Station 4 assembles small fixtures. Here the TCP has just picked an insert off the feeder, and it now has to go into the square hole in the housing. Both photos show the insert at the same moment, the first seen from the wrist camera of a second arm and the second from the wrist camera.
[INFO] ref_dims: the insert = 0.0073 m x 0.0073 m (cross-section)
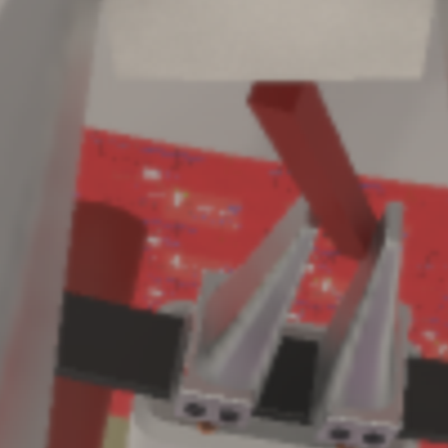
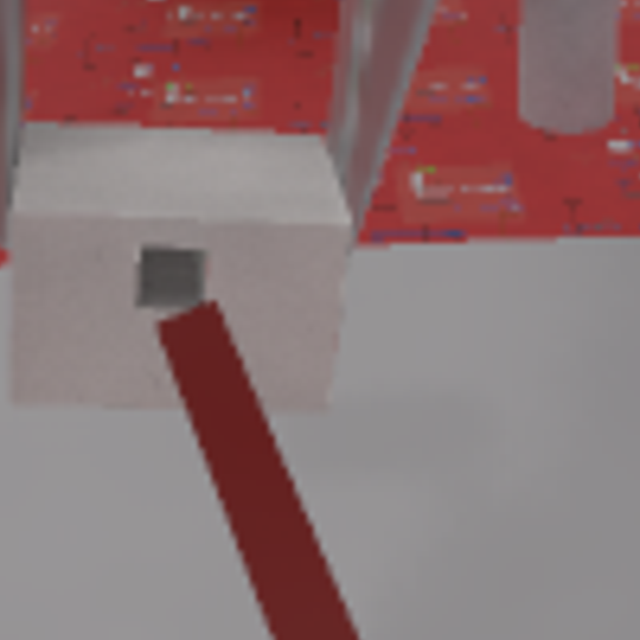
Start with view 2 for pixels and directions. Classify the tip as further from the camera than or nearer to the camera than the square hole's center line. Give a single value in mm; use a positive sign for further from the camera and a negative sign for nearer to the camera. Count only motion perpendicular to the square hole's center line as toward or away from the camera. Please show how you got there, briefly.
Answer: View 2: tip at (194, 334), square hole at (171, 279)
View 1: tip at (277, 85), square hole at (262, 33)
Let g be the gap along the axis, d the offset away from view 2's camera, and s the offset to the right in view 2
s ≈ 2.0 mm
In view 2 it looks 6.3 mm out along the axis: 0.41 g + 0.91 d - 0.01 s = 6.3
In view 1 it looks 7.5 mm out along the axis: 0.64 g - 0.76 d + 0.12 s = 7.5
Solving: g = 12.8 mm, d = 1.2 mm
Answer: 1.2
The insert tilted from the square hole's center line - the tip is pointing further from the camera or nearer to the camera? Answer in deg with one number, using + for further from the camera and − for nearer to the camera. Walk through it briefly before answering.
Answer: Tip at (194, 334)
30 mm back along its center line: (268, 522)
If it were straight, that would be at (208, 473)
The difference has a component of 62.9 px further from the camera
At about 8.72 px/mm, that's 62.9 / 8.72 = 7.2 mm
Its back end leans asin(7.2 / 30) = 14° that way, so its tip points nearer to the camera
Answer: -14
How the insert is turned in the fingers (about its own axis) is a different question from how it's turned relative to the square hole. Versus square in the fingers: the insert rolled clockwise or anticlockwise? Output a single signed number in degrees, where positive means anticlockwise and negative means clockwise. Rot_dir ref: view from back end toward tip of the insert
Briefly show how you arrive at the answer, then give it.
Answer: Across its tip, its midline runs from (163, 346) to (224, 322)
Square in the fingers, that would run from (162, 342) to (225, 327)
So it's rolled about 10° anticlockwise
Answer: 10
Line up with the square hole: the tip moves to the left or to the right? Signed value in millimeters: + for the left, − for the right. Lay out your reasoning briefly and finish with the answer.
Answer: Tip at (194, 334), square hole at (171, 279)
Gap along the axis ≈ 12.8 mm
Pushed straight in, it lands at (189, 287)
Its miss has a component of 16.6 px to the right
Scale that way ≈ 8.44 px/mm
Offset = 16.6 / 8.44 = 2.0 mm
Answer: 2.0
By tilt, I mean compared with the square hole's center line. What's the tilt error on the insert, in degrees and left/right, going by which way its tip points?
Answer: 10° left
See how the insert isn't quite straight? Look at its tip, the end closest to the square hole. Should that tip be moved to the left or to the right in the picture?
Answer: Right
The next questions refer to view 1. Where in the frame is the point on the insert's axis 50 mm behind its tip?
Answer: (334, 193)
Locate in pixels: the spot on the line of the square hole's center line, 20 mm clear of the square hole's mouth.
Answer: (263, 118)
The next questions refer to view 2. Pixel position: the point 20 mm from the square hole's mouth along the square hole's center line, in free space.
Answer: (177, 356)
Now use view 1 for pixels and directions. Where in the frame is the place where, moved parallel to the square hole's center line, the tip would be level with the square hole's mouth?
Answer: (278, 28)
